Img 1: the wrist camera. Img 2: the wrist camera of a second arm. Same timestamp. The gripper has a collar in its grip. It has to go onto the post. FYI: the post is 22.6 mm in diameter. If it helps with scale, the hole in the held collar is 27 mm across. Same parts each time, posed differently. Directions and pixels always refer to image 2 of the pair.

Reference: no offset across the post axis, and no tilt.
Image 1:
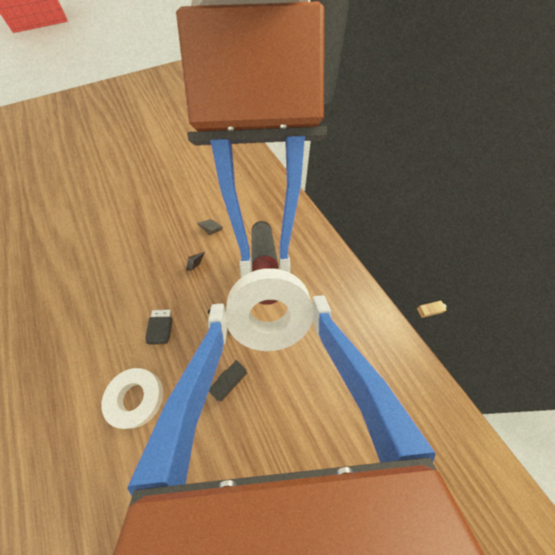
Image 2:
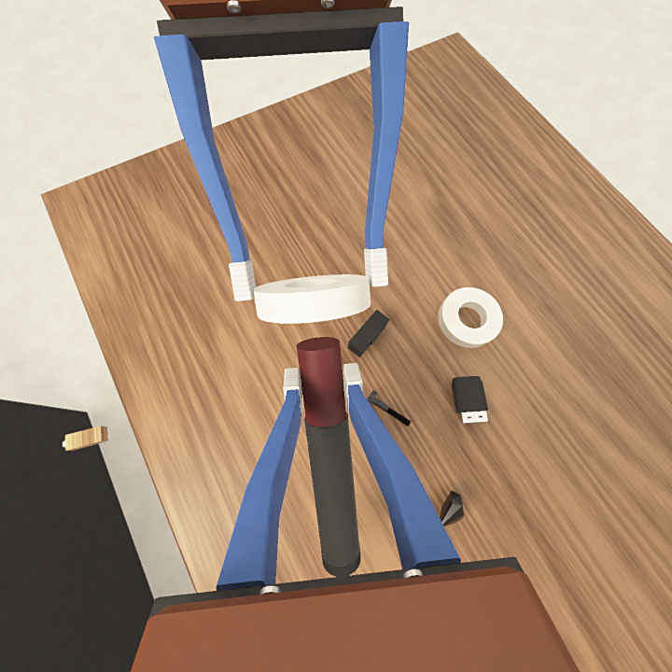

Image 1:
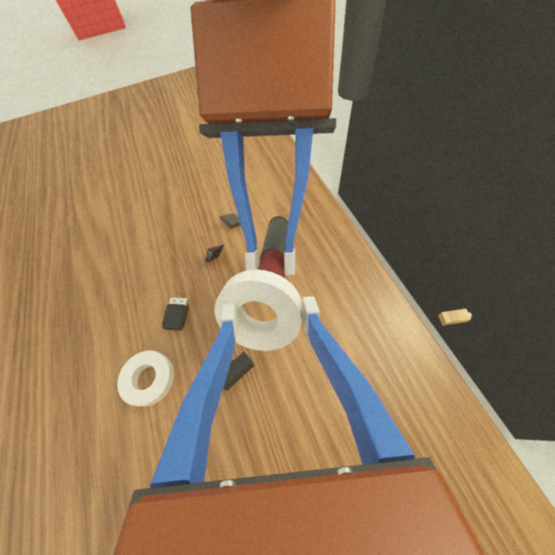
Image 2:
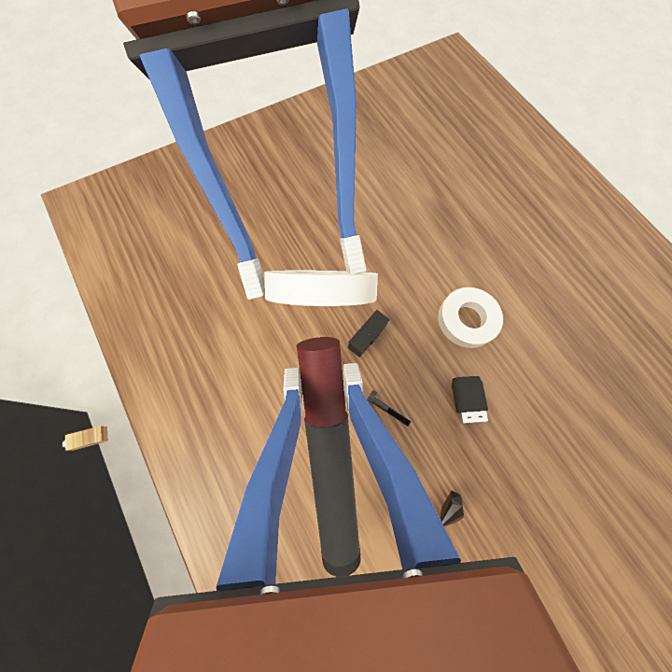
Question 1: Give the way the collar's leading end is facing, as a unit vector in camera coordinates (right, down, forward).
[-0.02, 0.98, 0.22]
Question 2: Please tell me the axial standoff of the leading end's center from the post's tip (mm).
22.6 mm

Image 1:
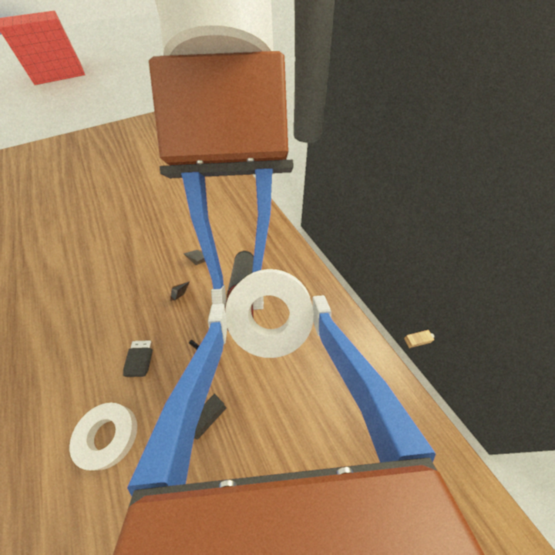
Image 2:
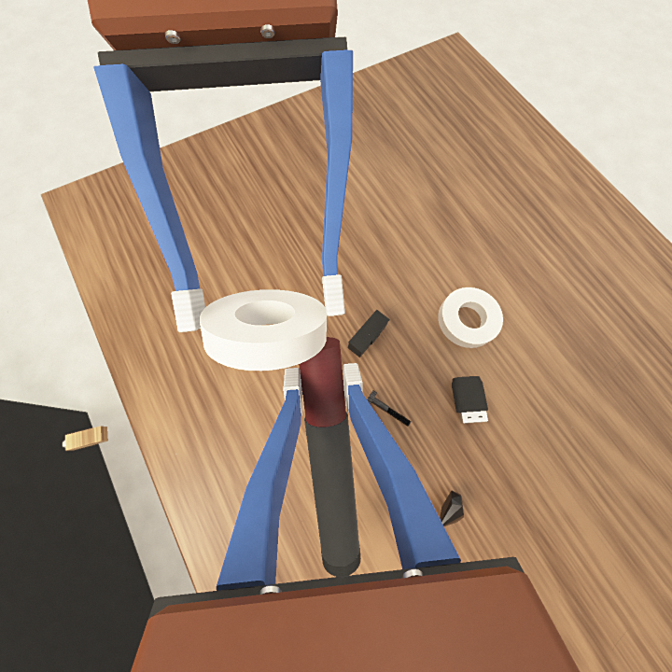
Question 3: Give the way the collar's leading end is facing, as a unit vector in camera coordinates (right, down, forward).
[-0.04, 0.88, 0.48]
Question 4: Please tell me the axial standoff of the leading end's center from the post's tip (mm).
9.5 mm

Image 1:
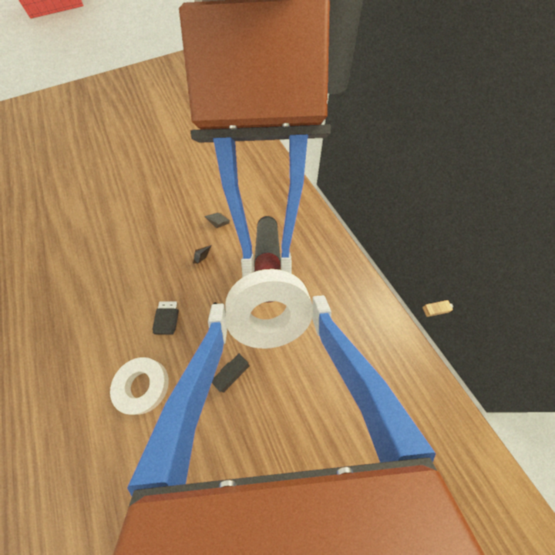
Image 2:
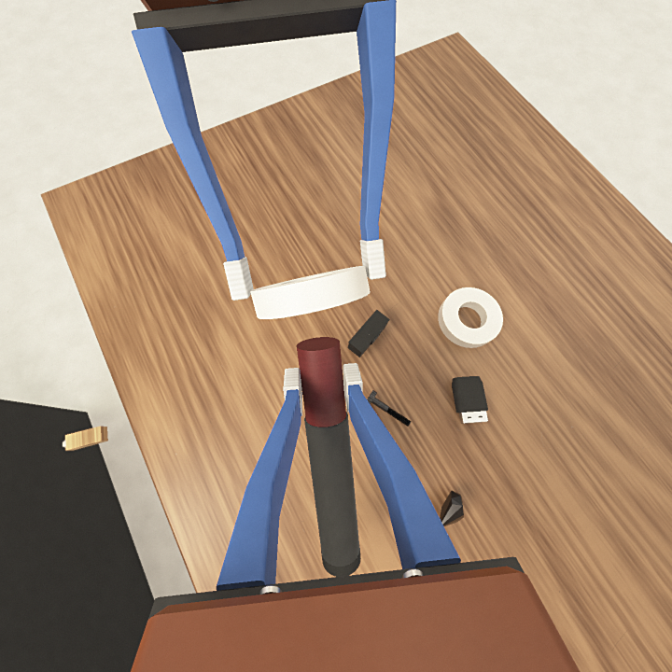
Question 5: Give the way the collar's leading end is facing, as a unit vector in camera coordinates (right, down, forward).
[0.21, 0.95, 0.21]
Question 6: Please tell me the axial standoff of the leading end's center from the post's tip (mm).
21.1 mm
